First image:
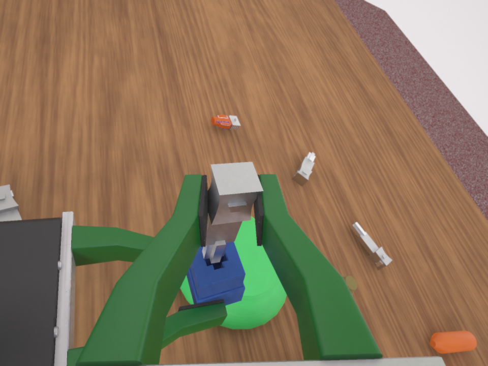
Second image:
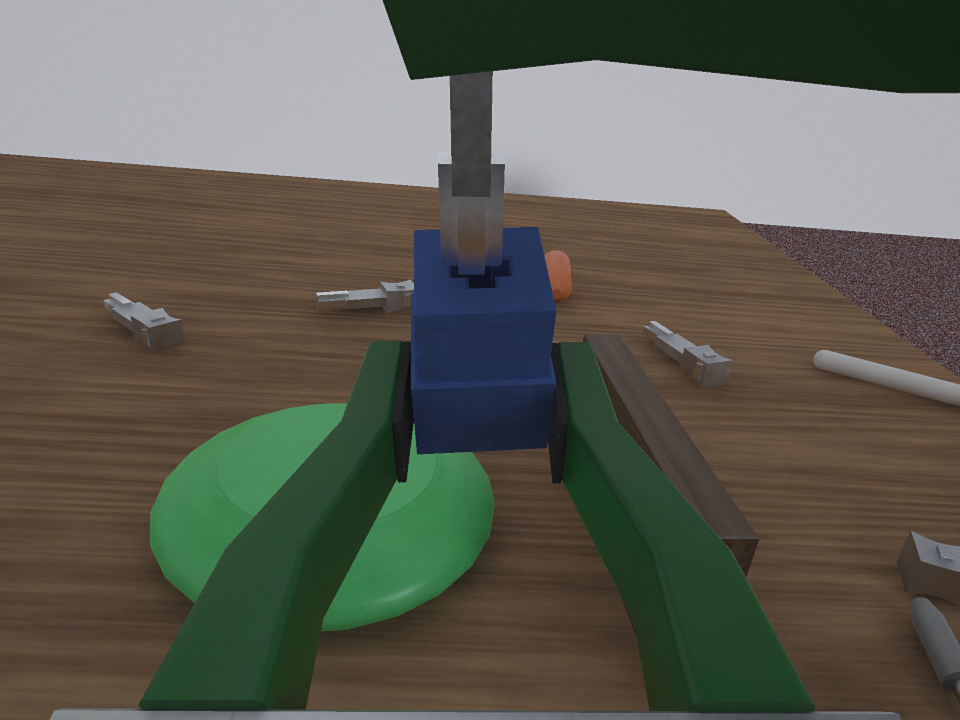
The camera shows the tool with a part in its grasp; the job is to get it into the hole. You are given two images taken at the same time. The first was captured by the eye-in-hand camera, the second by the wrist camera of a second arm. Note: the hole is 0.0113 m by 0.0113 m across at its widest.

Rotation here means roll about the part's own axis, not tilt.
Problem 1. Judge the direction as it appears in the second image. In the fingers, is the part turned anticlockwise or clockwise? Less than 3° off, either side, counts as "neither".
anticlockwise

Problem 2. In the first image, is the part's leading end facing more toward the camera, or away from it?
away

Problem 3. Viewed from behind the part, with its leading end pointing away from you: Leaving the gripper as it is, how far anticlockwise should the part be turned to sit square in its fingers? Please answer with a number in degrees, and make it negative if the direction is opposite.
-14
